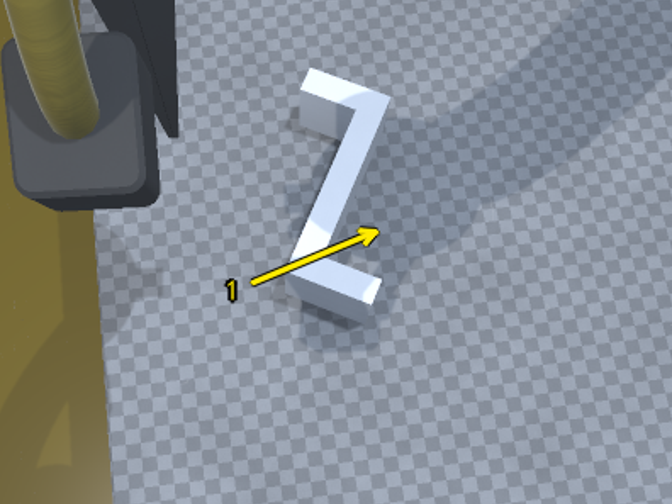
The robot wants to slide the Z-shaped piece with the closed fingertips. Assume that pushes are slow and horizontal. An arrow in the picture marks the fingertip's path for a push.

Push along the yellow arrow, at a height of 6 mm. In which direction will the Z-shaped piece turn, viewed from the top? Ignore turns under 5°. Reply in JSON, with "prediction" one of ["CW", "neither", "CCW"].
{"prediction": "CCW"}
